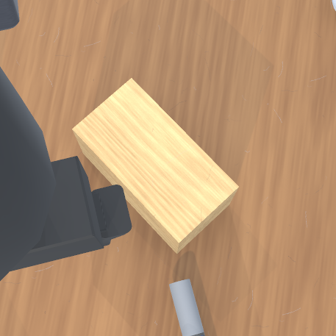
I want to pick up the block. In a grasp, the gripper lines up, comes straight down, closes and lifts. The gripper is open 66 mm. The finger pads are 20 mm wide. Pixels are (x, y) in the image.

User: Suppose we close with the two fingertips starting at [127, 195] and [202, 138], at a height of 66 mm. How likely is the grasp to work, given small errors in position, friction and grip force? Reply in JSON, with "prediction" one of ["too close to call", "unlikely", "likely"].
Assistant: {"prediction": "too close to call"}
